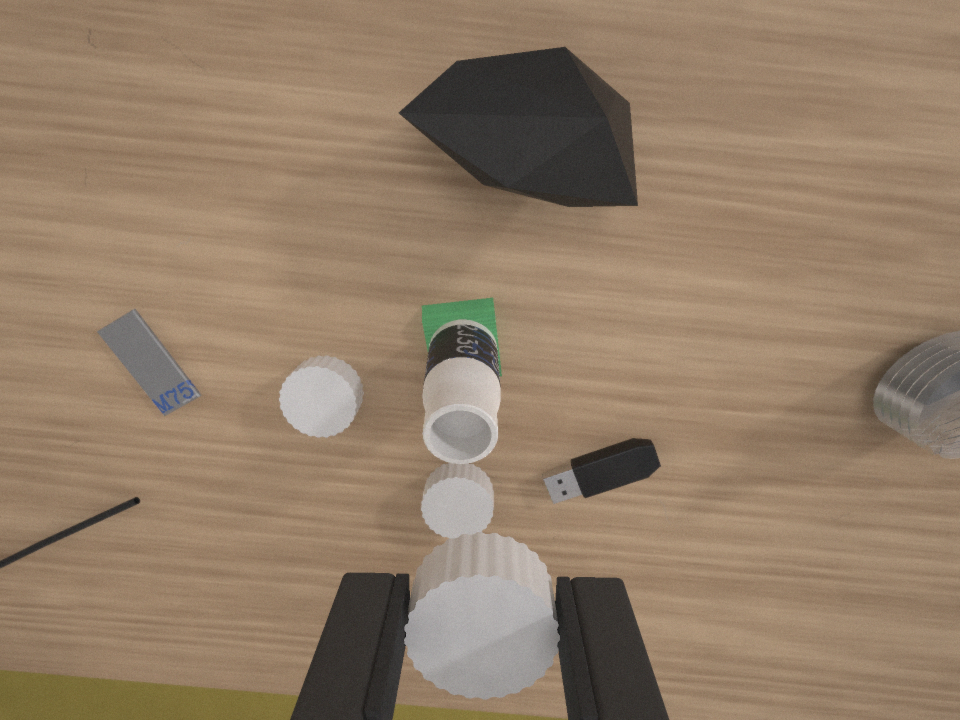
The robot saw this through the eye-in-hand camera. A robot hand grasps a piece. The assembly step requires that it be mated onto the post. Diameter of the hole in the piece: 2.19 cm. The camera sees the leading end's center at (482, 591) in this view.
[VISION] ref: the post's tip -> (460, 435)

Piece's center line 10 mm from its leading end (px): (481, 631)

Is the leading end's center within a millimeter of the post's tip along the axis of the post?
No
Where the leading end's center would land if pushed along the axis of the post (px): (479, 427)

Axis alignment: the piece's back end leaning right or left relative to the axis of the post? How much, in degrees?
Left, 2°

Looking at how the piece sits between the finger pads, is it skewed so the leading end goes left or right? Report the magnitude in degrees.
0°

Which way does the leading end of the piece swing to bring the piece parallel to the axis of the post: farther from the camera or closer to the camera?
Closer

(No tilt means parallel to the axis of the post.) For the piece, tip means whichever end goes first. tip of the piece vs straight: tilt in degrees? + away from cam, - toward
+12°

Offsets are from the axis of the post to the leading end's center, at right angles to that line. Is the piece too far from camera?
No

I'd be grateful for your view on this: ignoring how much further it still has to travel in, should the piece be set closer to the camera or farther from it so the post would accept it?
farther
